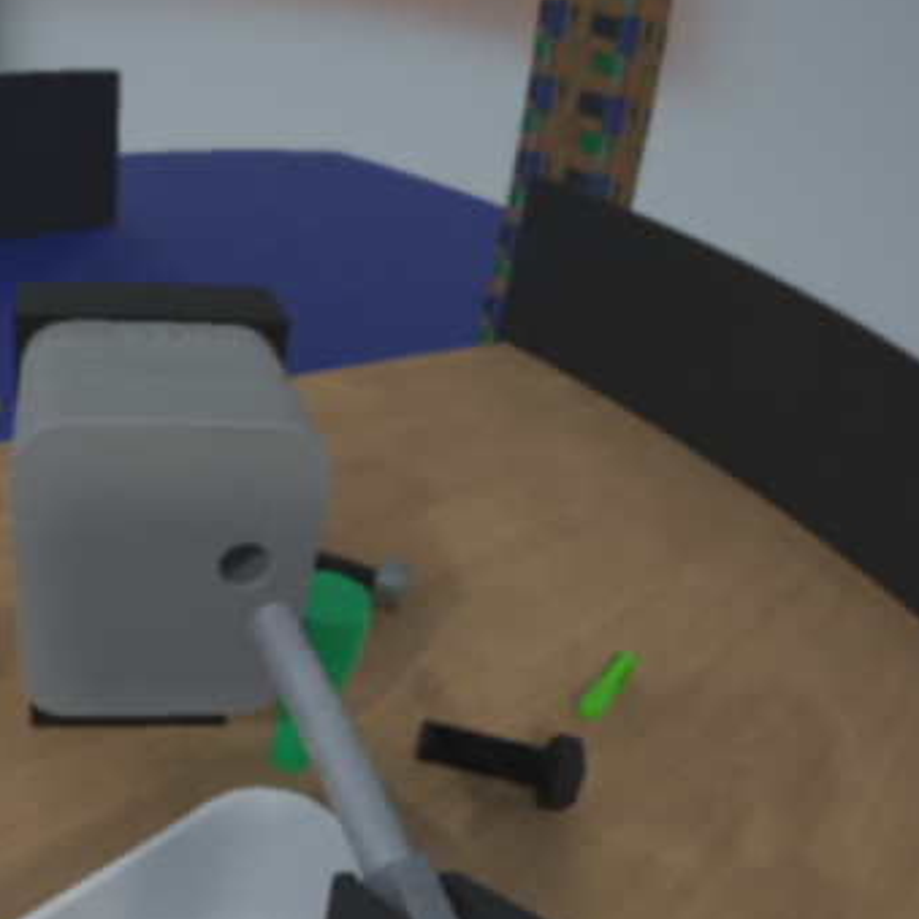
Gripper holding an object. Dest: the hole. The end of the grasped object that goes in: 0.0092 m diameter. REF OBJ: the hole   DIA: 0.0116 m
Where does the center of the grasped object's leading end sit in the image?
(270, 619)
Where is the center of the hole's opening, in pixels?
(245, 566)
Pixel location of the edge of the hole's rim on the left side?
(220, 573)
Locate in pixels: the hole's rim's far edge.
(250, 586)
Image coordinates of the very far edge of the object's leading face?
(273, 632)
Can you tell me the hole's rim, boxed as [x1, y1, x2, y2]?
[219, 545, 271, 587]
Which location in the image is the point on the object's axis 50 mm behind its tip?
(375, 836)
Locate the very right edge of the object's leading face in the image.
(291, 610)
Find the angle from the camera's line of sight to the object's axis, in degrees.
53°
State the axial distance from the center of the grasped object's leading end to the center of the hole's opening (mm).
23.5 mm
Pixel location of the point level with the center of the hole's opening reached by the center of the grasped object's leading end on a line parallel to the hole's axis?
(250, 549)
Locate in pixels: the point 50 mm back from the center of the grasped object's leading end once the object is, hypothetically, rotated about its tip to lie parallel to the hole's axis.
(323, 827)
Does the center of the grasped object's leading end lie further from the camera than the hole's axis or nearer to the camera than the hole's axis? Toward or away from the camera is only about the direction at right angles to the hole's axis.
Nearer
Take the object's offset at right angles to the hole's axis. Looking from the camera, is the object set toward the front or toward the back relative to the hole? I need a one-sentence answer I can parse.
It is set toward the front.
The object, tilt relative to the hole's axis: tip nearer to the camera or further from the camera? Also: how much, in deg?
Nearer, 10°
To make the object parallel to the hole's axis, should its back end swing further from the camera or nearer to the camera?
Nearer
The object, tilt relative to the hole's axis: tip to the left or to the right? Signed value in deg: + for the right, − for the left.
-9
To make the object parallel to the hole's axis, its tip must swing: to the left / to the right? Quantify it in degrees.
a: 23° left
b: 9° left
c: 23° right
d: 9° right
d
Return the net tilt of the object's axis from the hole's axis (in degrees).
14°
